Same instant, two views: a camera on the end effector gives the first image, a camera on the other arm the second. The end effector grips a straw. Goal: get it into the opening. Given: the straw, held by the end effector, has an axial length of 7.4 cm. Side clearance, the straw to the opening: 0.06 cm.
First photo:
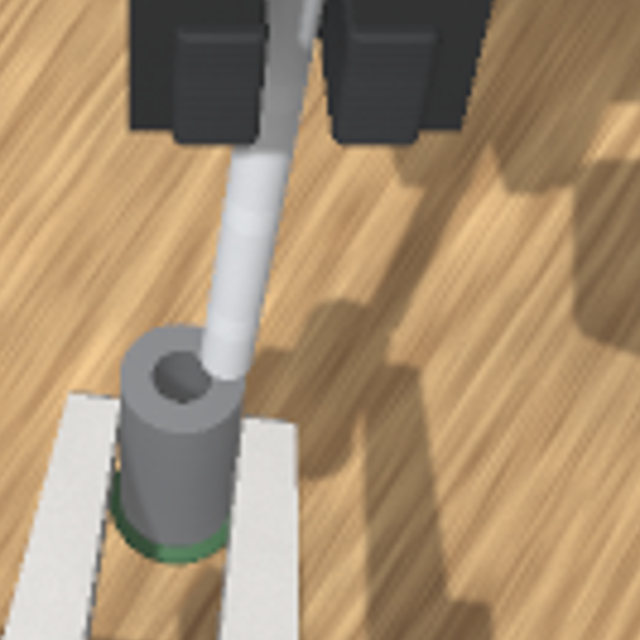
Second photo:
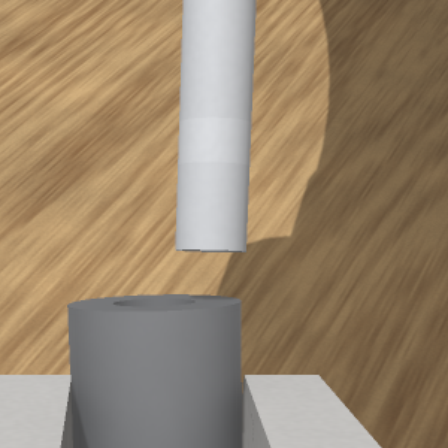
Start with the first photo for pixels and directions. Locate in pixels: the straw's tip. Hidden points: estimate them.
(226, 357)
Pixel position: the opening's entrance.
(182, 376)
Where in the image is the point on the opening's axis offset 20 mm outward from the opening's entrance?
(186, 284)
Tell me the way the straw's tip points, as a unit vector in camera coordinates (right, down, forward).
[-0.06, 0.74, 0.67]
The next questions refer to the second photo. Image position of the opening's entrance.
(154, 302)
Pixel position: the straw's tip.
(210, 251)
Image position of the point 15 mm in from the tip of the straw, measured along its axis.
(216, 83)
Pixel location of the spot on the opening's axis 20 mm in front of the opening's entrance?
(149, 76)
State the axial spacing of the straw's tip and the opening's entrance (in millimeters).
4.5 mm
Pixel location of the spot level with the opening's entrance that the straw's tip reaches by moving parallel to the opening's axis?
(211, 300)
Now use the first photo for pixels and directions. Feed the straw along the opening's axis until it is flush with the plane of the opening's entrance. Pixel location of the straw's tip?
(224, 377)
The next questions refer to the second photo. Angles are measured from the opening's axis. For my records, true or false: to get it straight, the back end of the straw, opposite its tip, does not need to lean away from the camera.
True
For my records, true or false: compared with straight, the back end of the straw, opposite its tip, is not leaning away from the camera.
False
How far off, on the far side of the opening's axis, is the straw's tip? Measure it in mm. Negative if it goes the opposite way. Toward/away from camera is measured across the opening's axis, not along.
0.9
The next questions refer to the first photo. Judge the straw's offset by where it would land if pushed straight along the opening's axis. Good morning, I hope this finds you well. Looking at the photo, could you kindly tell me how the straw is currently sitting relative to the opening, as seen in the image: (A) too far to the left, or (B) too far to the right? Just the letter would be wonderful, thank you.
B
